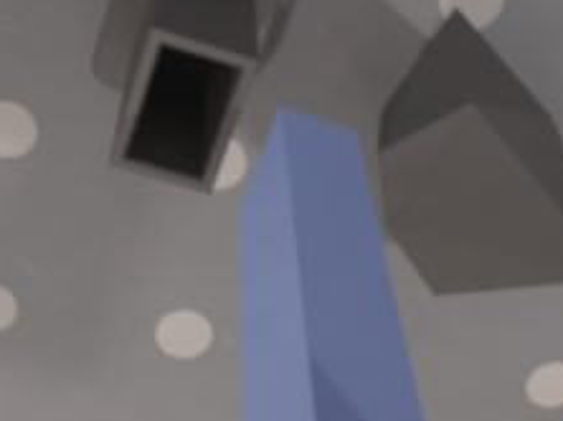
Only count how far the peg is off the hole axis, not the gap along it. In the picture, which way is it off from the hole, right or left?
right

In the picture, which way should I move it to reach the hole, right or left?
left

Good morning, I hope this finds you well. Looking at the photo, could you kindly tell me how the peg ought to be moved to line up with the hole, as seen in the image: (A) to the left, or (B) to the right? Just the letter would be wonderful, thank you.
A

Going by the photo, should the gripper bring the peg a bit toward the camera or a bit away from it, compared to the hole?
A bit toward the camera, 11.0 mm.
